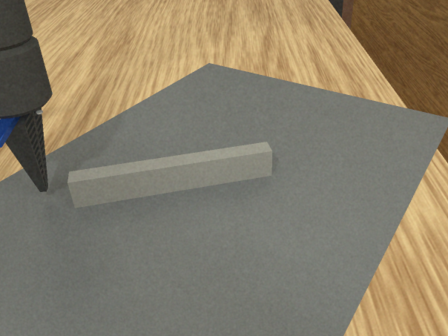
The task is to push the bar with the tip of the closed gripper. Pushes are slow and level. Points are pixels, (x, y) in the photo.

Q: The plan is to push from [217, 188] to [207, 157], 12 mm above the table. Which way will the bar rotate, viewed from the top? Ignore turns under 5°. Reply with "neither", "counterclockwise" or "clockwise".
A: counterclockwise
